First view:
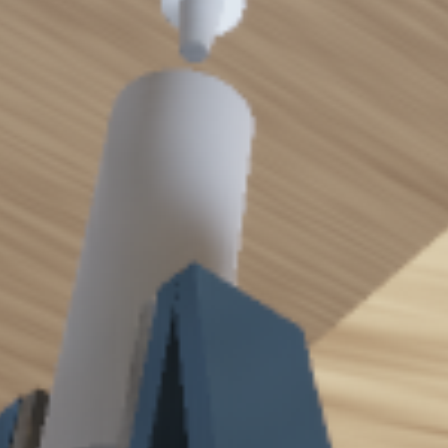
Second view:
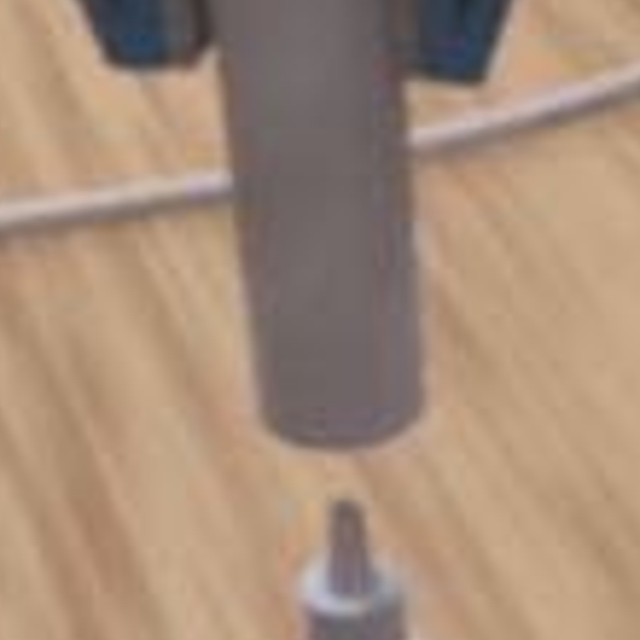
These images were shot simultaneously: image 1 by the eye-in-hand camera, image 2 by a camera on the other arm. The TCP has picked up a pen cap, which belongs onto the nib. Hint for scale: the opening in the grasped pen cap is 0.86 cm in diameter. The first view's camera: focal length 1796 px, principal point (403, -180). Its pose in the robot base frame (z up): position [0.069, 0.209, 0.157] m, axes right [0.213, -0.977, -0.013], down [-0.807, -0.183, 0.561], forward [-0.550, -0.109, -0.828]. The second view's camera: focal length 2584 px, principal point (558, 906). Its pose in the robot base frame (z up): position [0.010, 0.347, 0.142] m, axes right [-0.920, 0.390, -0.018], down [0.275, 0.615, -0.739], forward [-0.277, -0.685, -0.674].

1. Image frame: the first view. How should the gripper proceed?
It's lined up and straight, so guide it straight on.
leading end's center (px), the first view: (182, 119)
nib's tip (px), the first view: (193, 52)
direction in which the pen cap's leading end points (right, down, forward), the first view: [0.01, -0.56, 0.83]
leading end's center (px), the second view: (341, 408)
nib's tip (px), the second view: (344, 508)
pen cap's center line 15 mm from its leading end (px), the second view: (323, 197)
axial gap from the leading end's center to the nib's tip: 7.7 mm
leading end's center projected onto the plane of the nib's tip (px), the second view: (349, 507)
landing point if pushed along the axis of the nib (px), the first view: (192, 55)
